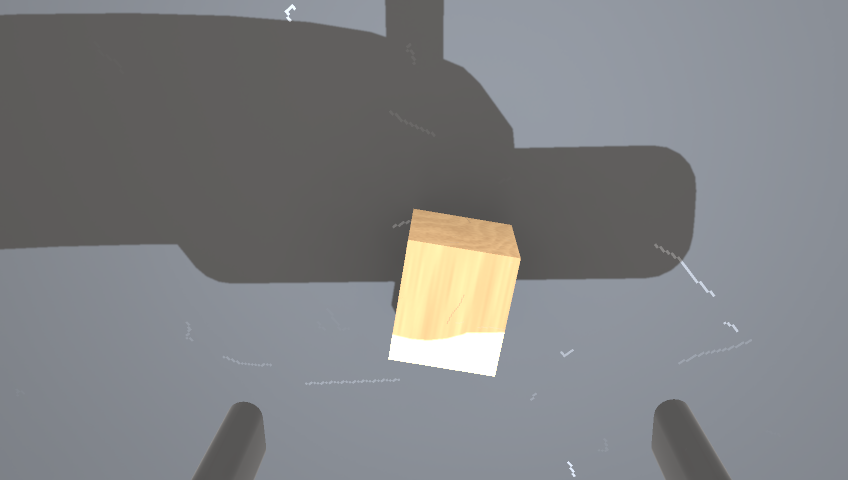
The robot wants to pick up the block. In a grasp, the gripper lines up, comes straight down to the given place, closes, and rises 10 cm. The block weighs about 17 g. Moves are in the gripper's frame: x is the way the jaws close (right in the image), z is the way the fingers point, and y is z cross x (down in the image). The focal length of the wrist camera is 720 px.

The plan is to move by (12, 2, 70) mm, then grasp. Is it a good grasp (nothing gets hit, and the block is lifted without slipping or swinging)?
Yes.

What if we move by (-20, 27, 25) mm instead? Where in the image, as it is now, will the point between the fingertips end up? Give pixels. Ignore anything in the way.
(374, 466)

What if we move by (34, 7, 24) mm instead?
(604, 395)
